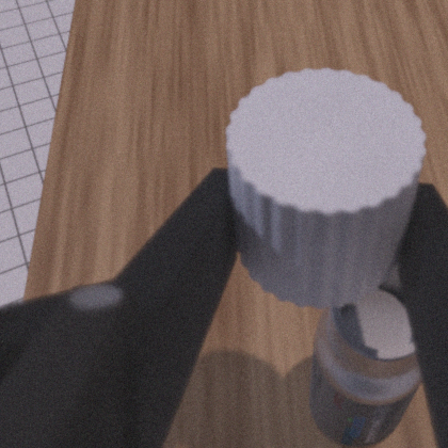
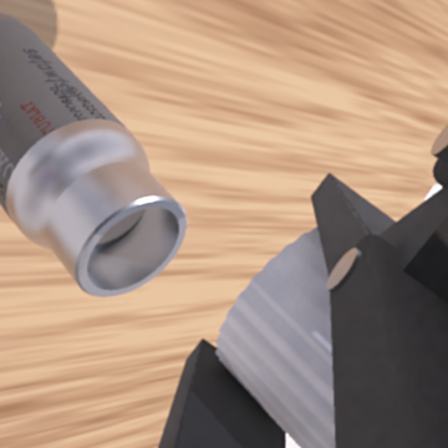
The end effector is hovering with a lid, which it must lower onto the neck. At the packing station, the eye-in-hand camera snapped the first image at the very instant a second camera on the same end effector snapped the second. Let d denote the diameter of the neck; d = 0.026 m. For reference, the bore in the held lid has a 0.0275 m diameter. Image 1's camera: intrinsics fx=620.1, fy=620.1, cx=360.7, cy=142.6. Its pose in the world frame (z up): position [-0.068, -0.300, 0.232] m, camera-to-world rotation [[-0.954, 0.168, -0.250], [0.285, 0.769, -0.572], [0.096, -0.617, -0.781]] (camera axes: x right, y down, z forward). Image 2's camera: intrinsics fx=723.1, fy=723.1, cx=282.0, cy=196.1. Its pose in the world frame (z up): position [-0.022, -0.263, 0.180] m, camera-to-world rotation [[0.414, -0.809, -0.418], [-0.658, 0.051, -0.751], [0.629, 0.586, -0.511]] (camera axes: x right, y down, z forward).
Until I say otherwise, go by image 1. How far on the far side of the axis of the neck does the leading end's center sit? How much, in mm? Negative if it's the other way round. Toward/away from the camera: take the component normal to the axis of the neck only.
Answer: -3.2

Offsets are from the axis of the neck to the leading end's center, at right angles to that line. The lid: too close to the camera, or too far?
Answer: Too close

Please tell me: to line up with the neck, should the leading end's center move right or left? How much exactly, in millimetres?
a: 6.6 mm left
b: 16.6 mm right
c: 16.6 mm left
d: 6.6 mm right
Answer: b

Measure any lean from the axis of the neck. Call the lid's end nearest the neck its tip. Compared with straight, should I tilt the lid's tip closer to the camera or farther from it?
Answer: Farther from the camera.

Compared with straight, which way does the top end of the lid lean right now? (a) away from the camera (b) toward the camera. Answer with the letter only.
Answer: a

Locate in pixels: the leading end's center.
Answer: (319, 233)

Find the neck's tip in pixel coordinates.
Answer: (384, 306)

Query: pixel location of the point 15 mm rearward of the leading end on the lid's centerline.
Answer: (323, 185)

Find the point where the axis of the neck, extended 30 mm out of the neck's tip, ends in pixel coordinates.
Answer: (403, 245)

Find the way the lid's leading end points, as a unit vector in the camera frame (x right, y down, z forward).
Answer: [-0.09, 0.68, 0.73]

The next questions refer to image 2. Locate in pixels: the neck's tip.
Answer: (135, 249)

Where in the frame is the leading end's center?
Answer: (287, 293)

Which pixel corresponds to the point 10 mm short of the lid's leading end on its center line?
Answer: (327, 332)

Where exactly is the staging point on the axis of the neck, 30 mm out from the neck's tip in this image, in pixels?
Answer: (221, 352)

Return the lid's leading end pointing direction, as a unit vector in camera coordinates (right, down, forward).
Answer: [-0.67, -0.60, 0.44]

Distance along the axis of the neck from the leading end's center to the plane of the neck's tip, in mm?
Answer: 33.4 mm

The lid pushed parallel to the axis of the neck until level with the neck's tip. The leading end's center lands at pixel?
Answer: (180, 183)

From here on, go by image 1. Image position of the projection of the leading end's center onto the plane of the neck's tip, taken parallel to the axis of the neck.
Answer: (313, 304)
